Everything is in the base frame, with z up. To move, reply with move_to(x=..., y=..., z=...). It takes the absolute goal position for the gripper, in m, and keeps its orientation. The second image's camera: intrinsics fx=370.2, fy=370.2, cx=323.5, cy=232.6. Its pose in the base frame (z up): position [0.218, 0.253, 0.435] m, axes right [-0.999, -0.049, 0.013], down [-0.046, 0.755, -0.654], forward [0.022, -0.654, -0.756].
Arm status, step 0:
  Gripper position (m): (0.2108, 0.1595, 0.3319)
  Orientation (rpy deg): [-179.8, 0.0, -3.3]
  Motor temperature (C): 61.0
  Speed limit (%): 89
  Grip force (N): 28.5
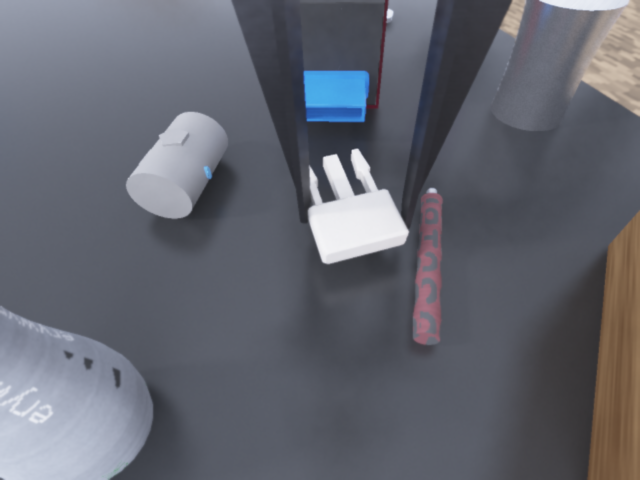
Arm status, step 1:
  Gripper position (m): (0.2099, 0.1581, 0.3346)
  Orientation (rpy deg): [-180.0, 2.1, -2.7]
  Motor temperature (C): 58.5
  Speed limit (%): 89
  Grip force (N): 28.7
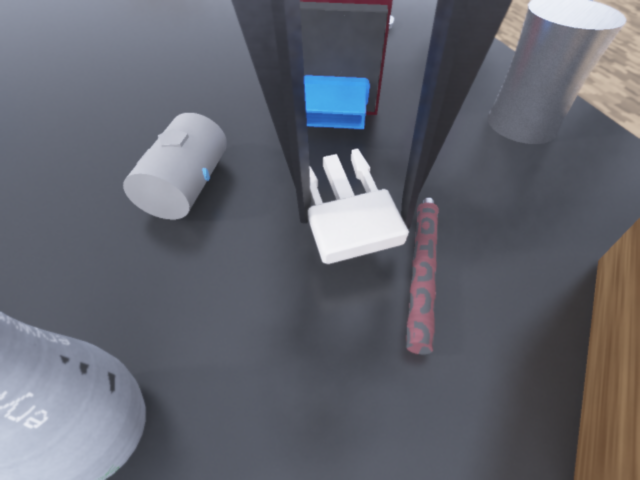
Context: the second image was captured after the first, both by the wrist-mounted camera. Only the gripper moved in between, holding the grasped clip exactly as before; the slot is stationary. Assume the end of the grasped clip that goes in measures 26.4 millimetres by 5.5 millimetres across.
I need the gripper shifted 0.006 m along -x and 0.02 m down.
move_to(x=0.2039, y=0.1581, z=0.3146)
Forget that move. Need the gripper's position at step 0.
(0.2108, 0.1595, 0.3319)
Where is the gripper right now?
(0.2099, 0.1581, 0.3346)
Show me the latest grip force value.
28.7 N
